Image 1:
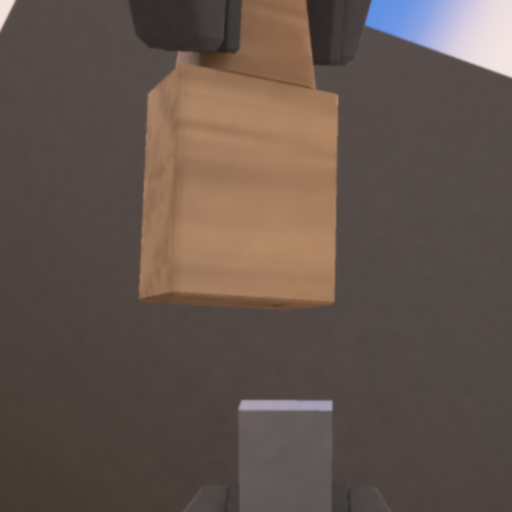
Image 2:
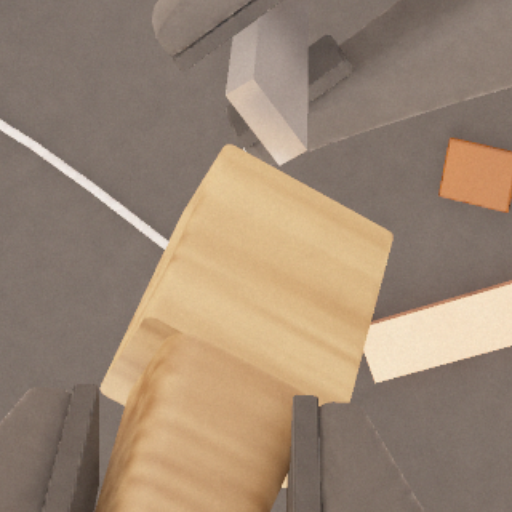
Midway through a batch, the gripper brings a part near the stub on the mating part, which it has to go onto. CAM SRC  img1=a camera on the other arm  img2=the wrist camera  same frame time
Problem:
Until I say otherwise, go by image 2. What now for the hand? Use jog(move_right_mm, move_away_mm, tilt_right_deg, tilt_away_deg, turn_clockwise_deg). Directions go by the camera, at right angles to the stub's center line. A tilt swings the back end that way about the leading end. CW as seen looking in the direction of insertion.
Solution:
jog(-2.3, -4.6, 12, -8, 29)
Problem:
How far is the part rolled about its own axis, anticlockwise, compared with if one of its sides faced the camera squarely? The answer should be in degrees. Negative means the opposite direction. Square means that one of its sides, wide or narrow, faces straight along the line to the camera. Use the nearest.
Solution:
-11
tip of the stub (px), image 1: x=286, y=405
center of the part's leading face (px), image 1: x=236, y=303
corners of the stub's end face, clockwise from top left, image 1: x=241, y=400, x=332, y=400, x=332, y=410, x=238, y=409
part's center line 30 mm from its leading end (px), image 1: x=245, y=19
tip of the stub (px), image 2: x=266, y=123
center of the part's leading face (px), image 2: x=286, y=224
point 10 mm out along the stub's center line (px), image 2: x=262, y=178
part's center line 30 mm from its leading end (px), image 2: x=186, y=492
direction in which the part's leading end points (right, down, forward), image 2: [0.25, -0.56, 0.79]
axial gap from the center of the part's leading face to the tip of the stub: 0.0103 m
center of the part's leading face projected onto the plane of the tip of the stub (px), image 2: x=288, y=164
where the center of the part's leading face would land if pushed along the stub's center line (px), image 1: x=237, y=402
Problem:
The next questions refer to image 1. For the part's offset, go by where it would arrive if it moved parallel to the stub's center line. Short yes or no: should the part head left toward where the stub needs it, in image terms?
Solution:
No
